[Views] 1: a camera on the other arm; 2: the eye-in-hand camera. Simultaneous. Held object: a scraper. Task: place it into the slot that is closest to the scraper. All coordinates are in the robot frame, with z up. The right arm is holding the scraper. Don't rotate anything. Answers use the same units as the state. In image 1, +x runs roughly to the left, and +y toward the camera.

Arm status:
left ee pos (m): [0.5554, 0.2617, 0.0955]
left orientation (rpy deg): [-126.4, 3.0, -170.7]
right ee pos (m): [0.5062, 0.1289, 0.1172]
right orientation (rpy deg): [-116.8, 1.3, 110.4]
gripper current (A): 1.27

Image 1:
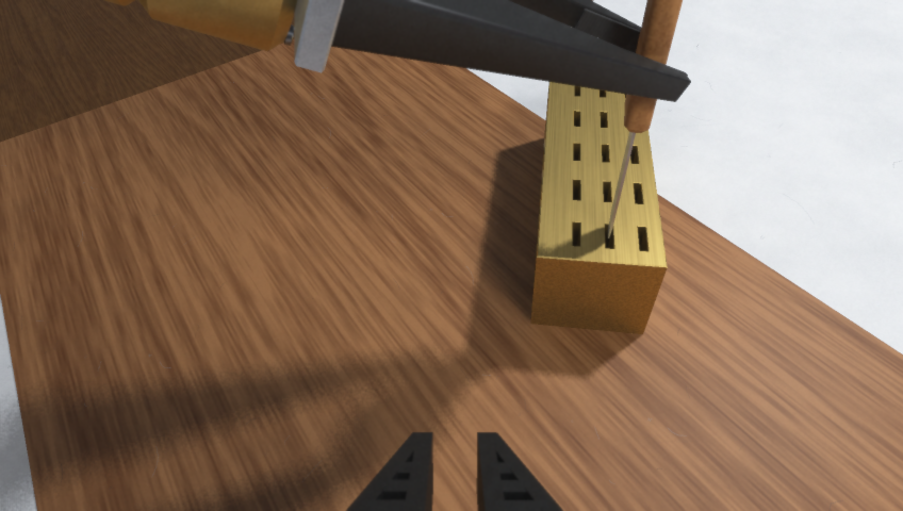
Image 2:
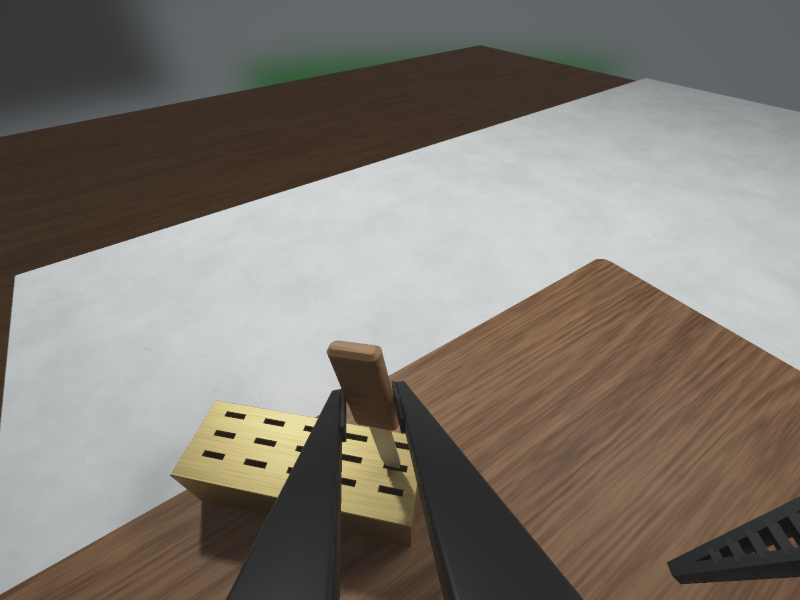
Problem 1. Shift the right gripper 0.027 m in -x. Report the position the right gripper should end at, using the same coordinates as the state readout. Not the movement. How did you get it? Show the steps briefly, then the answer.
Now at [0.5062, 0.1289, 0.1172]
Move by [-0.0270, 0.0000, 0.0000]
x: 0.5062 - 0.0270 = 0.4792
y: 0.1289 + 0.0000 = 0.1289
z: 0.1172 + 0.0000 = 0.1172
Answer: [0.4792, 0.1289, 0.1172]
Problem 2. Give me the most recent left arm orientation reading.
[-126.4, 3.0, -170.7]
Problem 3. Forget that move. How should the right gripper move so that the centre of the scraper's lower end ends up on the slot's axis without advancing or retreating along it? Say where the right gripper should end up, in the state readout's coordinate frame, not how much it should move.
[0.5059, 0.1303, 0.1172]
